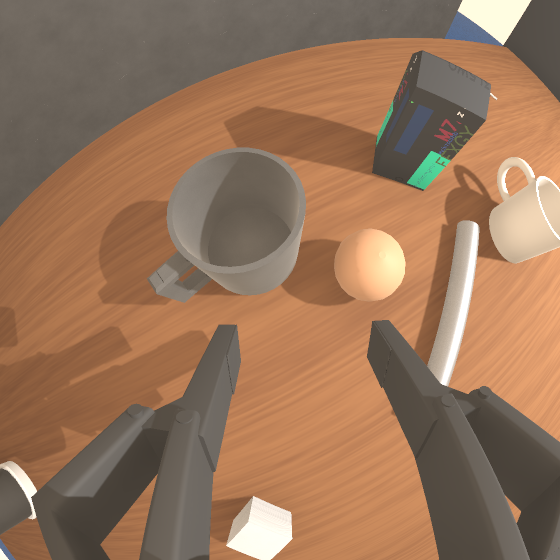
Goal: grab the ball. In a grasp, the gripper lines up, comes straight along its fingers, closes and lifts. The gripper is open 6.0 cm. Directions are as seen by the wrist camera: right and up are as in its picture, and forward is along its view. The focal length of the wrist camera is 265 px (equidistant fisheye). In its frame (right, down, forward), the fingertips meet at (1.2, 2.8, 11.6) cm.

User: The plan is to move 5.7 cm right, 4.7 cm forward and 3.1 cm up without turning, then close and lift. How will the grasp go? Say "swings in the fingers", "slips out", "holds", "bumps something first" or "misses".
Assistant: slips out

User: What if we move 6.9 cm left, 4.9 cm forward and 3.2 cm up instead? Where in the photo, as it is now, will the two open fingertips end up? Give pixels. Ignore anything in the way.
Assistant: (151, 275) and (236, 273)

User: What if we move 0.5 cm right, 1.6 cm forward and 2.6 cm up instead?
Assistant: (253, 286) and (370, 284)

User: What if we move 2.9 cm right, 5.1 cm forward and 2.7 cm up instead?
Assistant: (297, 282) and (386, 280)

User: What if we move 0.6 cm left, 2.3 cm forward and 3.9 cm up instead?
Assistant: (233, 261) and (345, 259)
